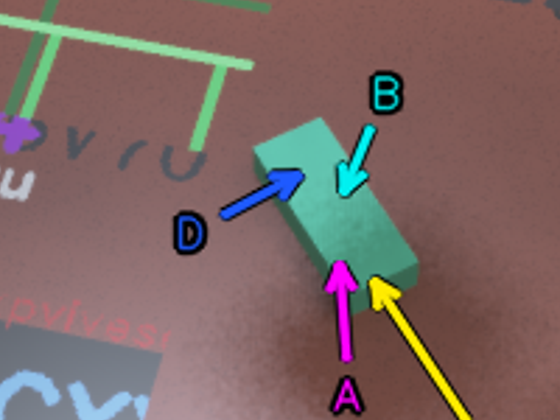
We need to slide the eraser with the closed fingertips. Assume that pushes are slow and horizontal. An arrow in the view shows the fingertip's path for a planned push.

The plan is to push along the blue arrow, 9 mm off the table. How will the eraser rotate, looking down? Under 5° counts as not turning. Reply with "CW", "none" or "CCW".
CW
